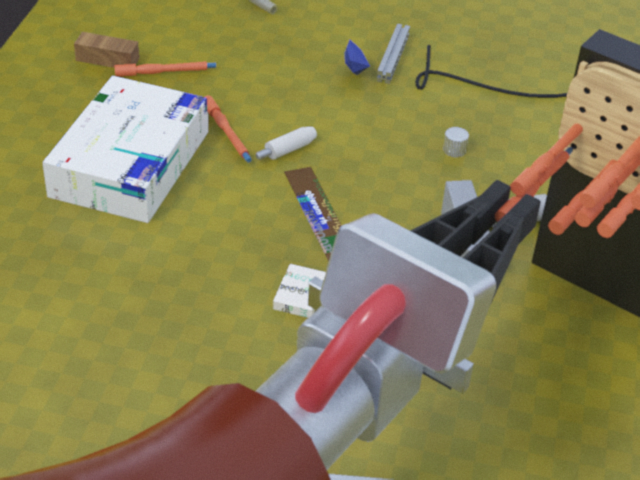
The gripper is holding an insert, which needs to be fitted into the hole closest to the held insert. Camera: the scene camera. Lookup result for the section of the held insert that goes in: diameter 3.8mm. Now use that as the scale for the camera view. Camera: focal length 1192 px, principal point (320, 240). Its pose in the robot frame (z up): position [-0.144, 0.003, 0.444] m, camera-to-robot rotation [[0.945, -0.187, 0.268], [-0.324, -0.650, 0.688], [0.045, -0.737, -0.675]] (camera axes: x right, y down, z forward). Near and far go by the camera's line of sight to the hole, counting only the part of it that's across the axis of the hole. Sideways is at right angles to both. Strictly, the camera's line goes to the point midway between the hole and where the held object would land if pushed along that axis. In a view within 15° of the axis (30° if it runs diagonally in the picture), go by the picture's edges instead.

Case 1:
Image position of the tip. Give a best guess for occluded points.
(570, 149)
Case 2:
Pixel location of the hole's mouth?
(573, 146)
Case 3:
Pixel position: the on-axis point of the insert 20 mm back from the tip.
(552, 167)
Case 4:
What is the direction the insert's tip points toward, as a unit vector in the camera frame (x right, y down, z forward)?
[0.60, -0.52, 0.61]
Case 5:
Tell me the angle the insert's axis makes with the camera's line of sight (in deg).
41
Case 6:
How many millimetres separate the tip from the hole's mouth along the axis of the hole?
9.0 mm
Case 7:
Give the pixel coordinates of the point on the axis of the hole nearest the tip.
(566, 153)
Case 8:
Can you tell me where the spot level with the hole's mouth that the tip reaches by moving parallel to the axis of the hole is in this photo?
(577, 141)
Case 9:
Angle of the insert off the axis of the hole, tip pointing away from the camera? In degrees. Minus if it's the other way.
0
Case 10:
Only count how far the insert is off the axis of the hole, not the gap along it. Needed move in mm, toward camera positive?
-4.3 mm
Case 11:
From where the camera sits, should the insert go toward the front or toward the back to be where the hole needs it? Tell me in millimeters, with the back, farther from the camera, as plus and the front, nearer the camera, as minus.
+4.3 mm
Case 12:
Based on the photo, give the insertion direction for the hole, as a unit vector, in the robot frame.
[0.83, 0.56, 0.00]
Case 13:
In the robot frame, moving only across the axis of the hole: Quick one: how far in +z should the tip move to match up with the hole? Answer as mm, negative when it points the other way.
-3.9
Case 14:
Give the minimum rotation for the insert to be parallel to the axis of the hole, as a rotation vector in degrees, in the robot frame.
[0, 0, 0]
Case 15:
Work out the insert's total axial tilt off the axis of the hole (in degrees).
0
